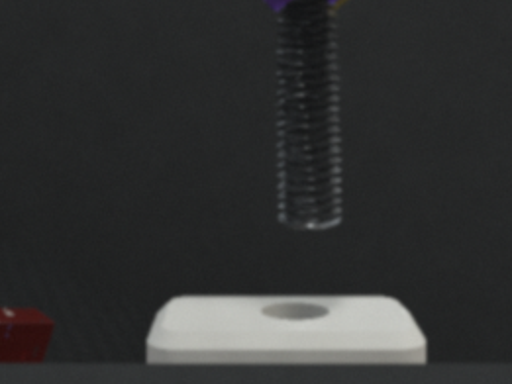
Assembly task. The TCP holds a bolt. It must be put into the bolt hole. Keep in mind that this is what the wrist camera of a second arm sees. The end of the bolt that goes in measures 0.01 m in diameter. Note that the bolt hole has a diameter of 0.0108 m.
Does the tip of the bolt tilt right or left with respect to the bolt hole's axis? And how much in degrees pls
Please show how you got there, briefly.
Tip at [310, 221]
30 mm back along its center line: [306, 29]
If it were straight, that would be at [311, 28]
The difference has a component of 4.9 px left
At about 6.52 px/mm, that's 4.9 / 6.52 = 0.8 mm
Its rear end leans asin(0.8 / 30) = 2° that way, so its tip points right
=> right, 2 deg
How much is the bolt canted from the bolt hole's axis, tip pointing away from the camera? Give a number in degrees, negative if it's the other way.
+6
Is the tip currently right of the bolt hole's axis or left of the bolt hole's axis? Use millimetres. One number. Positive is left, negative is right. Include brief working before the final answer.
Tip at [310, 221], bolt hole at [295, 311]
Gap along the axis ≈ 14.3 mm
Pushed straight in, it lands at [309, 312]
Its miss has a component of 14.8 px right
Scale that way ≈ 6.39 px/mm
Offset = 14.8 / 6.39 = 2.3 mm
=> -2.3
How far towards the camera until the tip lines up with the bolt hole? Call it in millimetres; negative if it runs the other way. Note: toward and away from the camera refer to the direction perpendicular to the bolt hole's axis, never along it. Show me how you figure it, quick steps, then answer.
Tip at [310, 221], bolt hole at [295, 311]
Gap along the axis ≈ 14.3 mm
Pushed straight in, it lands at [309, 312]
Its miss has a component of 0.9 px towards the camera
Scale that way ≈ 1.61 px/mm
Offset = 0.9 / 1.61 = 0.6 mm
=> -0.6
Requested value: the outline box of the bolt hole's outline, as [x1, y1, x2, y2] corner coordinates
[260, 302, 329, 319]
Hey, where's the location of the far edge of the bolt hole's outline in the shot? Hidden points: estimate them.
[295, 302]
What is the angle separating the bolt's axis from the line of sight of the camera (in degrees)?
75 deg
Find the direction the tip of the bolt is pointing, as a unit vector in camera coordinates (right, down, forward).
[0.02, 0.99, 0.13]
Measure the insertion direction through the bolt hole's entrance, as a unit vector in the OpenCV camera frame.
[0.00, 1.00, 0.03]
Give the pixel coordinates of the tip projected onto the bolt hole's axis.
[295, 220]
